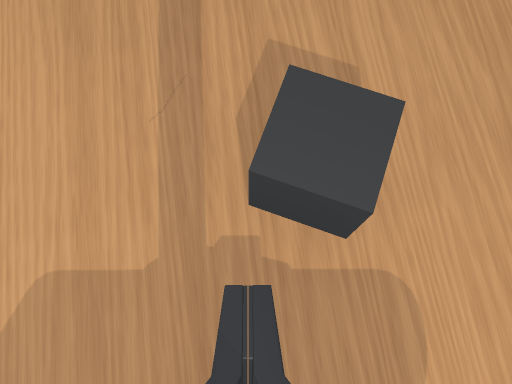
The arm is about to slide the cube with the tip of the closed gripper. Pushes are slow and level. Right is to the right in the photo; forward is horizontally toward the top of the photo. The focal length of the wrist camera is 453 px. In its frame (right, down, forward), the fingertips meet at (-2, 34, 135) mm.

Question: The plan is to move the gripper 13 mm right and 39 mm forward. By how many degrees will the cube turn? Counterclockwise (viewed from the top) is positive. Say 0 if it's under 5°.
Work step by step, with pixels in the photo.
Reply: The push goes from (247, 307) to (287, 183).
In the photo, it goes mostly up.
The center of mass is at (319, 157). Projected to the push's height, it's at (317, 162).
The push's line passes left of the center of mass.
Pushing up, left of the center of mass, turns it clockwise.
Answer: -9

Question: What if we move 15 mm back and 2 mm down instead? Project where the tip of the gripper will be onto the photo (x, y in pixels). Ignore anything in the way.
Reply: (247, 360)

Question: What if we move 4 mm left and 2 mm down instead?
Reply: (233, 307)

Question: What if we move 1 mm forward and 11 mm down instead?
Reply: (248, 306)

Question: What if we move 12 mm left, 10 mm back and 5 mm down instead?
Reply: (206, 343)
